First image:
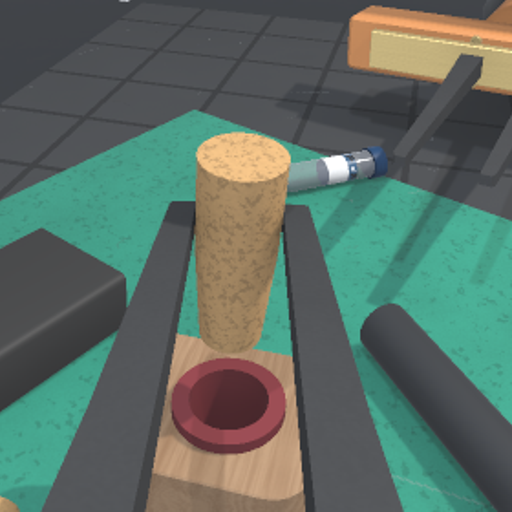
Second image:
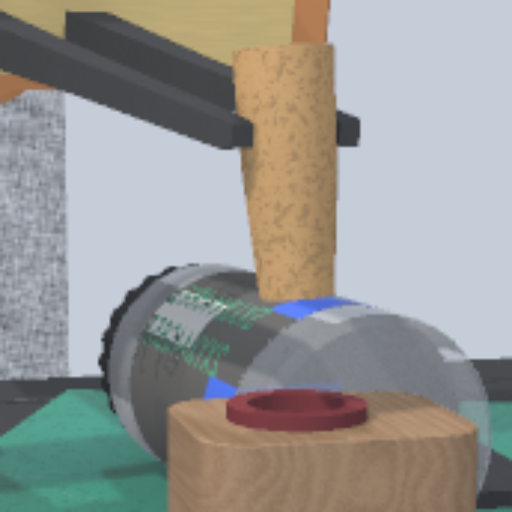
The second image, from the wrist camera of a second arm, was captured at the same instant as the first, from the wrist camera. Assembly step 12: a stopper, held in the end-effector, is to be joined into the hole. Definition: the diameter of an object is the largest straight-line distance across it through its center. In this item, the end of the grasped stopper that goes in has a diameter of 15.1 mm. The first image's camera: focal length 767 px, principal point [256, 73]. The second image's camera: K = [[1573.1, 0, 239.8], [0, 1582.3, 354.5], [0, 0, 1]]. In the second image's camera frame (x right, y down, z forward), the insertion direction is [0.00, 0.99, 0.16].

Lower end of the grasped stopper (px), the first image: [230, 330]
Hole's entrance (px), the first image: [228, 398]
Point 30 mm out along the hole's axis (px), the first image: [232, 272]
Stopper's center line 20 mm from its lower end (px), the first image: [236, 245]
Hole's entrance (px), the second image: [297, 402]
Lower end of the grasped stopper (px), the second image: [297, 296]
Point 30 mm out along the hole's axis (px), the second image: [298, 214]
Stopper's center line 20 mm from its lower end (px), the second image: [289, 169]
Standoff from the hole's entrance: 17.0 mm
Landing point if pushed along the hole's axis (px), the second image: [296, 402]
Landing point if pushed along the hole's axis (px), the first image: [228, 399]
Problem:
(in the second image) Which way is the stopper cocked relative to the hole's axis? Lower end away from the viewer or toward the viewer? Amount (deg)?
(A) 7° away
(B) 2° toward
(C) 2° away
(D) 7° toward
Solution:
B
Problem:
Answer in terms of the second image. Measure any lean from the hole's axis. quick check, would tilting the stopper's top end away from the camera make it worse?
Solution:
yes
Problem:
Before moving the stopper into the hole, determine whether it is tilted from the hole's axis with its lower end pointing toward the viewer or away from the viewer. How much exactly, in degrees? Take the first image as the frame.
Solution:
4° away
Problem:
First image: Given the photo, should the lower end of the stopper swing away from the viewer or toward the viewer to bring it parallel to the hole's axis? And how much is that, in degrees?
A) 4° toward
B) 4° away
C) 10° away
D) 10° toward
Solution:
A
